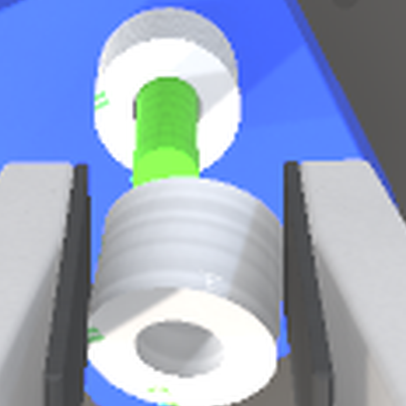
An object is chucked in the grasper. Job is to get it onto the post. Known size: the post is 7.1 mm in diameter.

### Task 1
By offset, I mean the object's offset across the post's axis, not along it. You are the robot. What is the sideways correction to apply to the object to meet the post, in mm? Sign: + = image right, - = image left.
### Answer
-3.0 mm

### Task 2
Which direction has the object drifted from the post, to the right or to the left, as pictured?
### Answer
It has drifted to the right.

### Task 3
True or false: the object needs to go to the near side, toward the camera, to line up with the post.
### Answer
False

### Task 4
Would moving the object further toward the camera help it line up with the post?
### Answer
No

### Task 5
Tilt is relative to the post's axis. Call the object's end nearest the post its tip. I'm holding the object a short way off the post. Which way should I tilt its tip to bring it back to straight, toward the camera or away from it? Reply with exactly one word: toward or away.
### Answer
away

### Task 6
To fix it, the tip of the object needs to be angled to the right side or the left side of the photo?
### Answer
It needs to be angled to the left side.

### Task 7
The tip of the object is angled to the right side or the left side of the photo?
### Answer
It is angled to the right side.

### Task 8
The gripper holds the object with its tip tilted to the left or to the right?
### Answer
The tip is tilted to the right.
